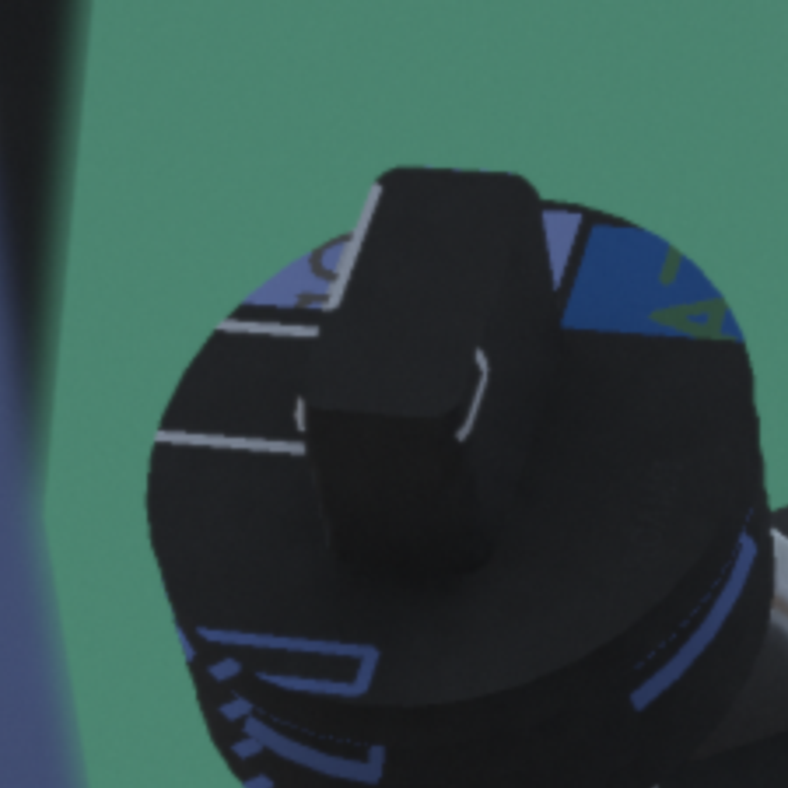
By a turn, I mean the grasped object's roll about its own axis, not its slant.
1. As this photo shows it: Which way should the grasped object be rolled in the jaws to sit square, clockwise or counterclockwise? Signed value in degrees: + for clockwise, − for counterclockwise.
-17
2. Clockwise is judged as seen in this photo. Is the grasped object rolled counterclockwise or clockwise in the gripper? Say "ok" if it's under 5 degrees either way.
Clockwise
